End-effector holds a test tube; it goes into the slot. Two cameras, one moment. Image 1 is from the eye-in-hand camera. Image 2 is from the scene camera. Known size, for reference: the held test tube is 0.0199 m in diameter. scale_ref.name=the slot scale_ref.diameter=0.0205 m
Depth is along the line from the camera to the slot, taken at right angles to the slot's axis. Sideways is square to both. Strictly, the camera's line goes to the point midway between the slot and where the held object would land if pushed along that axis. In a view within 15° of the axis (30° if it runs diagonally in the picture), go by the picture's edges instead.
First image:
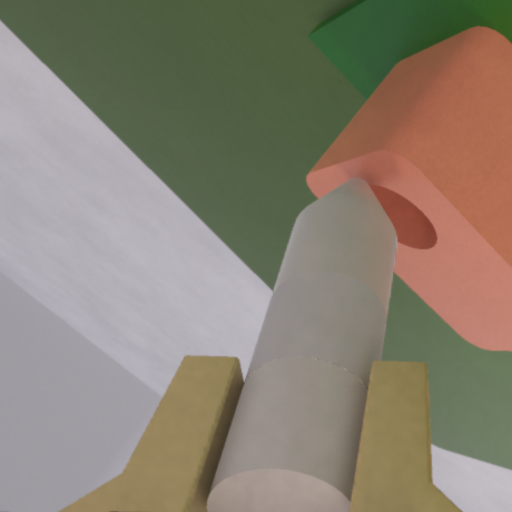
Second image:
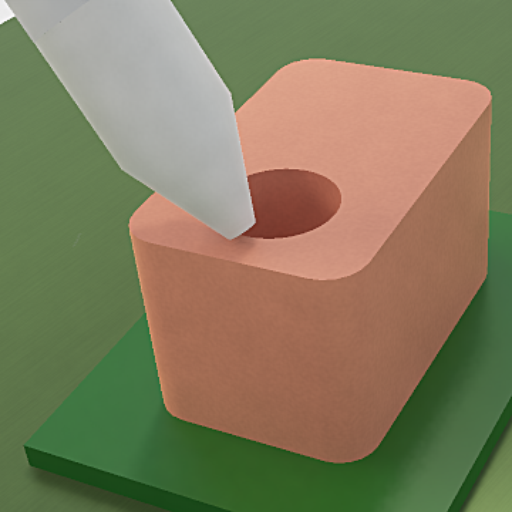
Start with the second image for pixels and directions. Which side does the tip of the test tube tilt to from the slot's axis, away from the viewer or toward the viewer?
Toward

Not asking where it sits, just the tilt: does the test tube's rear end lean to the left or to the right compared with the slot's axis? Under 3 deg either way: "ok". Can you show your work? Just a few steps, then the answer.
Tip at x=242, y=230
30 mm back along its center line: x=128, y=61
If it were straight, that would be at x=218, y=47
The difference has a component of 94.5 px to the left
At about 7.01 px/mm, that's 94.5 / 7.01 = 13.5 mm
Its rear end leans asin(13.5 / 30) = 27° that way, so its tip points to the right
Final answer: Left

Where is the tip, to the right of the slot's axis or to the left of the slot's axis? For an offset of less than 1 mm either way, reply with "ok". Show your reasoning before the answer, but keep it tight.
Tip at x=242, y=230, slot at x=277, y=202
Gap along the axis ≈ 1.6 mm
Pushed straight in, it lands at x=243, y=239
Its miss has a component of 38.5 px to the left
Scale that way ≈ 6.35 px/mm
Offset = 38.5 / 6.35 = 6.1 mm
Final answer: Left

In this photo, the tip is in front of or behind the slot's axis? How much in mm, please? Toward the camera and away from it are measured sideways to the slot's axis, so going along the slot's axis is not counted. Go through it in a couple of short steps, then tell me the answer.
The second image: tip at x=242, y=230, slot at x=277, y=202
The first image: tip at x=357, y=187, slot at x=395, y=217
Let g be the gap along the axis, d the offset away from the second image's camera, and s the offset to the right in the second image
s ≈ -6.1 mm
In the second image it looks -3.6 mm out along the axis: 0.85 g + 0.53 d + 0.01 s = -3.6
In the first image it looks -10.1 mm across the axis (right is positive): 0.99 d + 0.17 s = -10.1
Solving: g = 1.5 mm, d = -9.2 mm
Final answer: In front, 9.2 mm
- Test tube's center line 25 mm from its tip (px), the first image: x=340, y=262
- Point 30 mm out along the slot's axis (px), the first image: x=316, y=329
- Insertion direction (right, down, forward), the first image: [0.48, -0.75, 0.45]
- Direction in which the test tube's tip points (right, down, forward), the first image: [0.02, -0.62, 0.79]
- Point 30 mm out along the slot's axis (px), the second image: x=258, y=24
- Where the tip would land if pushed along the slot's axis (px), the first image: x=361, y=182

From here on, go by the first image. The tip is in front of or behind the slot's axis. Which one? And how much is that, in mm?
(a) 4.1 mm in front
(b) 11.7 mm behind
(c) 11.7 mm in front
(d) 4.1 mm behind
a

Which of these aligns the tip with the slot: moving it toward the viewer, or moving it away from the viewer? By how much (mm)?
Away, 4.1 mm
